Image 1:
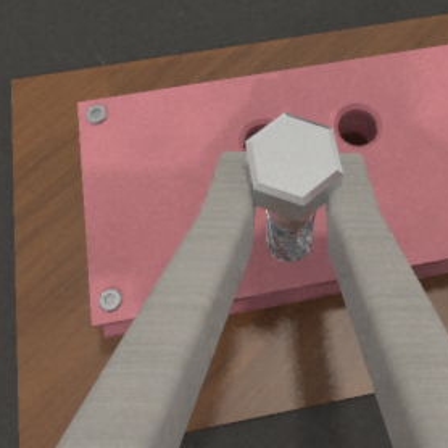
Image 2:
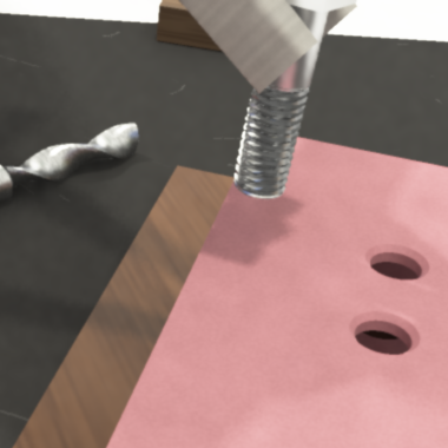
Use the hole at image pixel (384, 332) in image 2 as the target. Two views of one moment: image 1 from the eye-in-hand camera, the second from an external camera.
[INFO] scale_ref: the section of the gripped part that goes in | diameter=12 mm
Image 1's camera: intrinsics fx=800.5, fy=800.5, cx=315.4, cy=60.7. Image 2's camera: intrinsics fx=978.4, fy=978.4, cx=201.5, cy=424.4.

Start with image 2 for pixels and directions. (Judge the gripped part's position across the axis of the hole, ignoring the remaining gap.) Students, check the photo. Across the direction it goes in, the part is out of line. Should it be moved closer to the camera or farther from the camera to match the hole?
Closer
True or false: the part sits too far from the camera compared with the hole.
True
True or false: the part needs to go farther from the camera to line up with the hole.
False
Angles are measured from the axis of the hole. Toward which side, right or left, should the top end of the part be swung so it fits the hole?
left
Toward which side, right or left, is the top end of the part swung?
right
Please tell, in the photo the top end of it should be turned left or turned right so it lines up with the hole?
left
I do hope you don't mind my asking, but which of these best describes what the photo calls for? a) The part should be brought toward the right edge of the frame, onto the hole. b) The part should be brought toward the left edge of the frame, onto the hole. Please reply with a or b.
a
